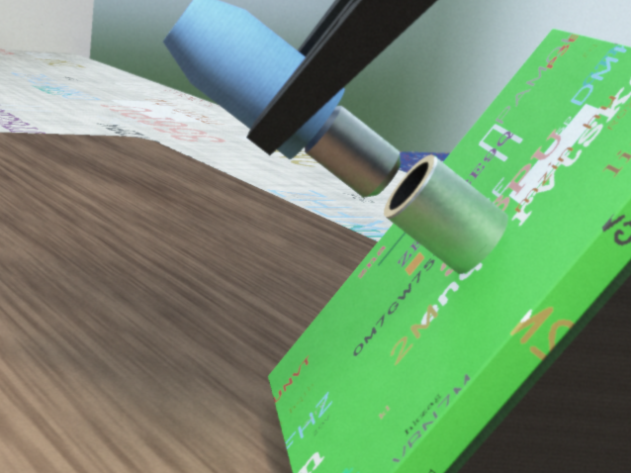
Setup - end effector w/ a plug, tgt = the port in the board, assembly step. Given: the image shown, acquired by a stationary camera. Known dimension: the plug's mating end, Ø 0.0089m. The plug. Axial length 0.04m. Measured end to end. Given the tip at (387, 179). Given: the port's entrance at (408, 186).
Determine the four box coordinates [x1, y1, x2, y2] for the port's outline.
[389, 162, 429, 210]
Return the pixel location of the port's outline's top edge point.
(427, 162)
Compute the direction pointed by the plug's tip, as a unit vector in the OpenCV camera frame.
[0.79, 0.58, 0.17]
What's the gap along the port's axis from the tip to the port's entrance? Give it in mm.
4 mm
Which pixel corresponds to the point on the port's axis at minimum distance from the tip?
(391, 172)
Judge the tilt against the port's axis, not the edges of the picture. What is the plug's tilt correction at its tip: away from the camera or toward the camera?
The tip needs 3° away from the camera.
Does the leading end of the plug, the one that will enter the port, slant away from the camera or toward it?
toward
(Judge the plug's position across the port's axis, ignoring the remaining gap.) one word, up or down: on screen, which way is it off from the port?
down
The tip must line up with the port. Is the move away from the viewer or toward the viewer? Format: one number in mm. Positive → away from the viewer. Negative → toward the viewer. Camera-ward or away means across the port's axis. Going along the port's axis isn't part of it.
1
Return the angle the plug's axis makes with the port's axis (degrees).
3
